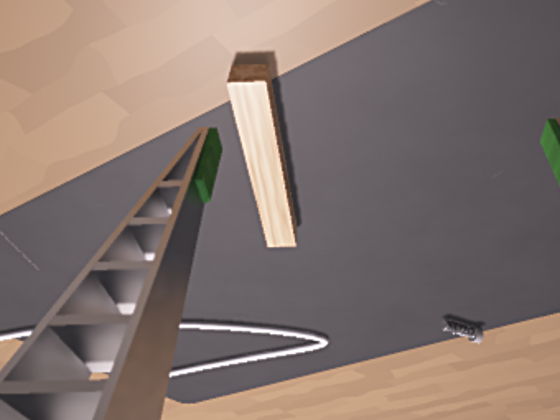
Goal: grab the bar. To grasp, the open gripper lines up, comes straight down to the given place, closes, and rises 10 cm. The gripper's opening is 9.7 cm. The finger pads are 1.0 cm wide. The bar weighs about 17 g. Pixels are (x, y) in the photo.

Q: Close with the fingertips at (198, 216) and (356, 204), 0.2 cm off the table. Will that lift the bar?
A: Yes
